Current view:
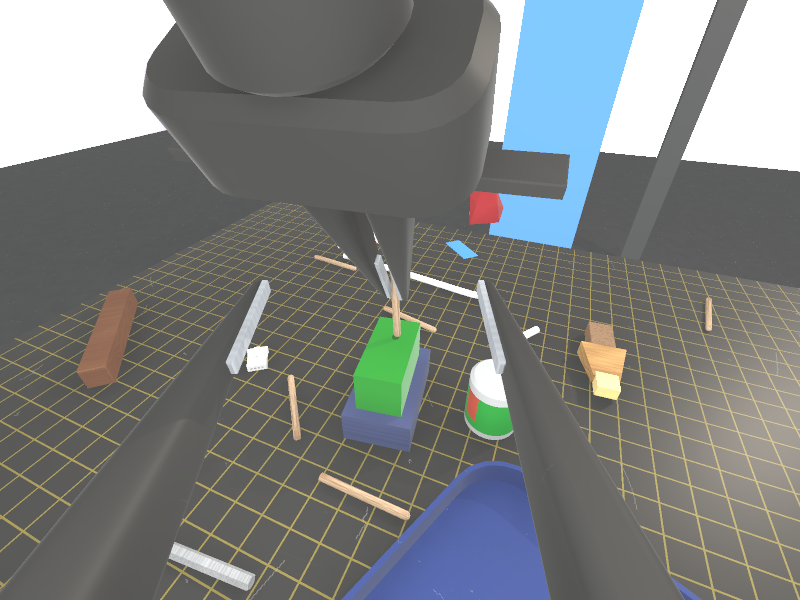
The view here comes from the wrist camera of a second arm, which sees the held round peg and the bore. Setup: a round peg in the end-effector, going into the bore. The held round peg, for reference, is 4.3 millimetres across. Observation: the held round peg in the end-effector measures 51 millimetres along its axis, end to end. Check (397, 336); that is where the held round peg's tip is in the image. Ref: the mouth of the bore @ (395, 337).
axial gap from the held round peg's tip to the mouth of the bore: 1.1 mm
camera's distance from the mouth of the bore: 22.8 cm
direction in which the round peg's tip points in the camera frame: [0.03, 0.82, 0.56]
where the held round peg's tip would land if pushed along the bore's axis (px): (397, 337)
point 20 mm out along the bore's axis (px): (395, 310)
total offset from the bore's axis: 1.2 mm
